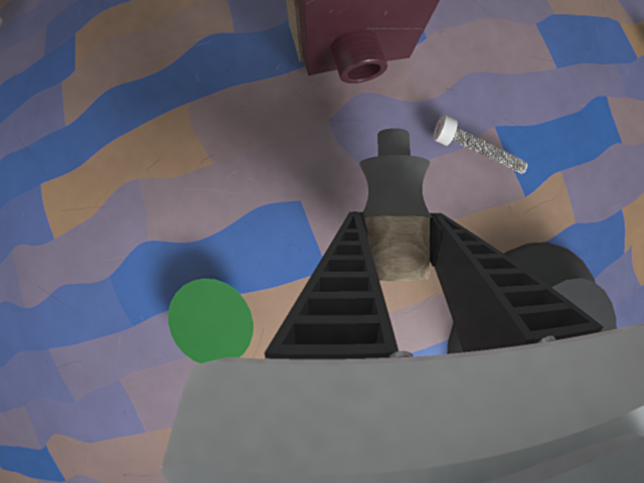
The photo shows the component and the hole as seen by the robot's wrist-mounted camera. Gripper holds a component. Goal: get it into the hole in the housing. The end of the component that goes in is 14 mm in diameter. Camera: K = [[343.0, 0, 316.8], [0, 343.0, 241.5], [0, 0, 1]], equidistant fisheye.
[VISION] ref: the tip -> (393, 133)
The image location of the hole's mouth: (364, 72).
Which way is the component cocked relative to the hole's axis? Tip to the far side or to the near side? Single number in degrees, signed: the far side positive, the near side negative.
5

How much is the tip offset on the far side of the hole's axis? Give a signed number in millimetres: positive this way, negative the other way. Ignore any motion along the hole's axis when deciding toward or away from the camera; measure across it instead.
-1

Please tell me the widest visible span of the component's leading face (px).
30 px

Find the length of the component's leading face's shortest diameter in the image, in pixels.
9 px

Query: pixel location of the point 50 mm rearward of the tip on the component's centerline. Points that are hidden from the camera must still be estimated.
(395, 249)

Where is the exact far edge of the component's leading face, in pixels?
(394, 137)

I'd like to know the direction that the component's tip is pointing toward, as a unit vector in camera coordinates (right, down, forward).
[0.00, -1.00, 0.00]

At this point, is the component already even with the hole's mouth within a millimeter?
no

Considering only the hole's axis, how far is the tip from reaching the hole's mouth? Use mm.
32 mm

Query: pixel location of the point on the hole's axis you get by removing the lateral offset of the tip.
(384, 136)
